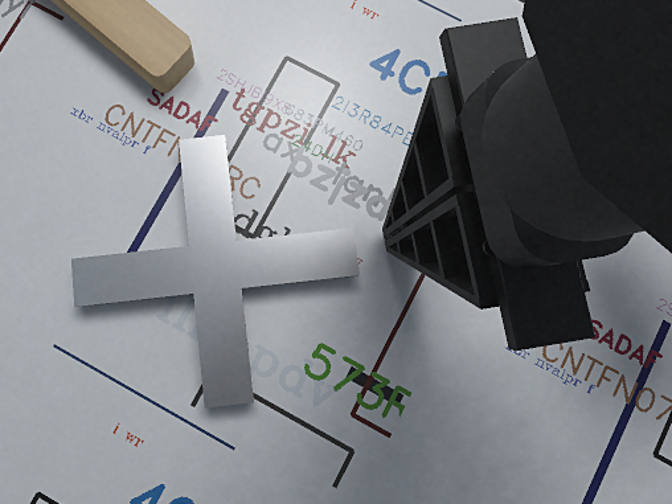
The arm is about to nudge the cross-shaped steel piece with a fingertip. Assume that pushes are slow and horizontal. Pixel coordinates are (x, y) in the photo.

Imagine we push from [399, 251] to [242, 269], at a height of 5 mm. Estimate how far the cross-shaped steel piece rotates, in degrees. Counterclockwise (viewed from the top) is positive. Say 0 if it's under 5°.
0
